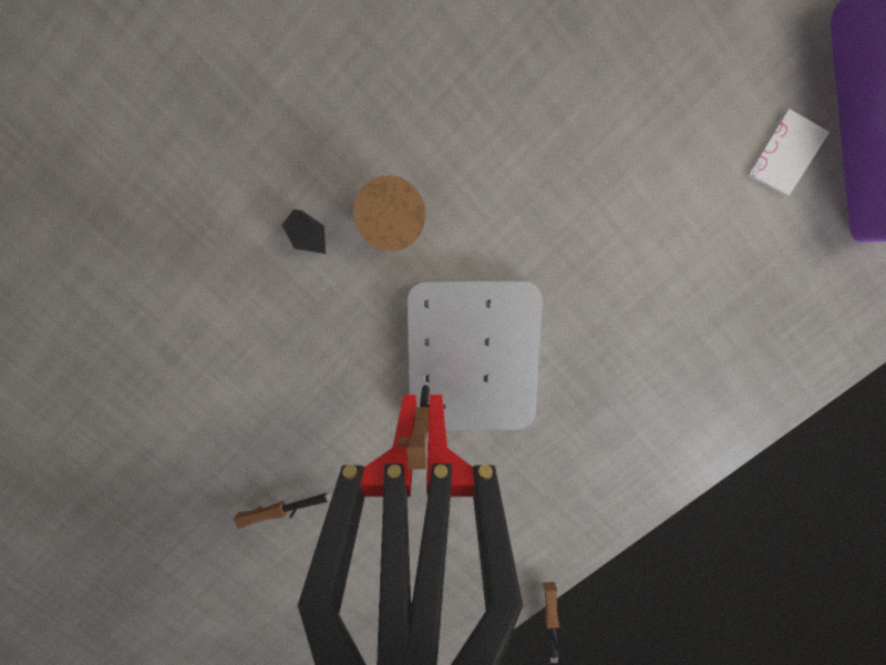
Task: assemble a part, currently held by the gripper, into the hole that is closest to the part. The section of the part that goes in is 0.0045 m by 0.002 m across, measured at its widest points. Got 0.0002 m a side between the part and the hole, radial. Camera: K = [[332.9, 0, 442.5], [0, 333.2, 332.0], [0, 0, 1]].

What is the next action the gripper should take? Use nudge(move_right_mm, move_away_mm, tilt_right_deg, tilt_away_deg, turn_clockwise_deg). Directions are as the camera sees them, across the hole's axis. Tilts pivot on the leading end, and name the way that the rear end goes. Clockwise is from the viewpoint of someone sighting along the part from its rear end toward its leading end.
nudge(0.0, 0.0, 0, 0, 0)
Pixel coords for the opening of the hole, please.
(427, 378)
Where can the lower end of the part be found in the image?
(426, 386)
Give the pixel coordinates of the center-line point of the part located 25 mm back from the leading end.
(423, 407)
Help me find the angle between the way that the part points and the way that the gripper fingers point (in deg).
27.7
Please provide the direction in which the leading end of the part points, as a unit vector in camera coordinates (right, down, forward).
[0.00, -0.21, 0.98]
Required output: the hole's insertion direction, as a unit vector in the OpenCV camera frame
[0.00, -0.21, 0.98]
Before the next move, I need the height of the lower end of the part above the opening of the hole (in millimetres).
11.1
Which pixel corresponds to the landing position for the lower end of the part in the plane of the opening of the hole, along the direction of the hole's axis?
(427, 378)
